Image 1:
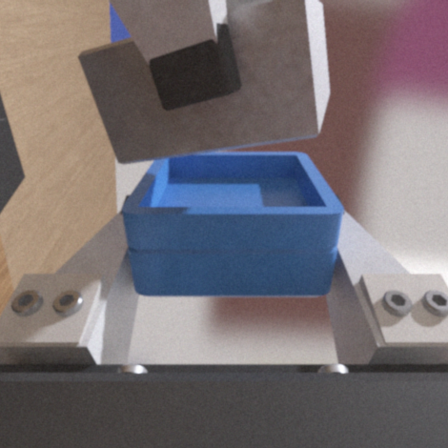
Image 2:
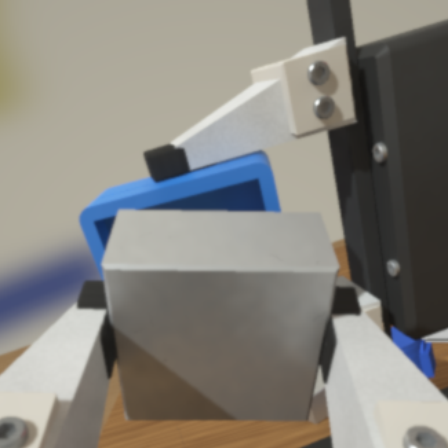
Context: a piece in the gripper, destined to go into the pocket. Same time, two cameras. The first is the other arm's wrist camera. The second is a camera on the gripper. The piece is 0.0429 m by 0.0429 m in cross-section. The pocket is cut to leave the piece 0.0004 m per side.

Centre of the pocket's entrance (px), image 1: (232, 175)
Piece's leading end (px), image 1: (237, 126)
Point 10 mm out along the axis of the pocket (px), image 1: (232, 140)
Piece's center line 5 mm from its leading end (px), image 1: (232, 105)
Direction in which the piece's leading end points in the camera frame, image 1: [0.21, 0.87, 0.45]
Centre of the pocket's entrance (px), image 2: (197, 278)
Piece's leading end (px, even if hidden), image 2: (218, 291)
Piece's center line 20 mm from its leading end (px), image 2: (218, 346)
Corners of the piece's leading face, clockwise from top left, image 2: (122, 211), (316, 214), (293, 355), (138, 353)
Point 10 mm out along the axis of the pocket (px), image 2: (194, 293)
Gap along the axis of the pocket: 0.0151 m
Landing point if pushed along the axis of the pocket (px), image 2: (220, 268)
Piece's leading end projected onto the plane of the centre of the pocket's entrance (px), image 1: (236, 184)
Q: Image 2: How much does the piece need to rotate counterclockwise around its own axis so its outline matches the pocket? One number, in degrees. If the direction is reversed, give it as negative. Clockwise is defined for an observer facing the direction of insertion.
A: 16
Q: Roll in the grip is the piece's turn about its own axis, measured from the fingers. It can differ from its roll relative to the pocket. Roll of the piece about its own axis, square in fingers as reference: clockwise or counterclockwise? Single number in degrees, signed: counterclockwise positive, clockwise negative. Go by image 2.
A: 0
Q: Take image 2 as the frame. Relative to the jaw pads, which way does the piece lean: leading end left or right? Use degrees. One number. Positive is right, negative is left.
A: -1
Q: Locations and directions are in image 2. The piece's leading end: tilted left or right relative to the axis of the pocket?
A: Left
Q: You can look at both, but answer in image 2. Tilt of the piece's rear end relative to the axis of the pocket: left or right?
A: Right
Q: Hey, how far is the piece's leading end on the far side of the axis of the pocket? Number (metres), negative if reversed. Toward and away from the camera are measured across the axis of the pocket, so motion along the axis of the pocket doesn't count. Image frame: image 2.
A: -0.0038
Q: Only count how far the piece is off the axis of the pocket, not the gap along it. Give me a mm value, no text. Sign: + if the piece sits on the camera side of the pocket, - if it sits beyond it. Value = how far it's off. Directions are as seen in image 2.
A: 3.8
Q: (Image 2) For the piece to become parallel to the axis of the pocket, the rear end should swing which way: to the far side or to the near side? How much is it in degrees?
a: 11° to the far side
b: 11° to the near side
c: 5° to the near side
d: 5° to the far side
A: b
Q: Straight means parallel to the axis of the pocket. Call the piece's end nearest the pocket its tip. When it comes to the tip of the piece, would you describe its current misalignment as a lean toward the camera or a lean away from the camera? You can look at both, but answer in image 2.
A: Toward
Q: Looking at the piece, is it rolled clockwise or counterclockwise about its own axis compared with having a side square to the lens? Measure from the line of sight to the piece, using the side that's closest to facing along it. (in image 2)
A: Clockwise
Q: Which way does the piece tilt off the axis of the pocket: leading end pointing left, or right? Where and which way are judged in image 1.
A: Right
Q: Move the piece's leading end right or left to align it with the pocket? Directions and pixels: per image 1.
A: Left
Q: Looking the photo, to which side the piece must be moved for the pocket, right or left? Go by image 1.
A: Left
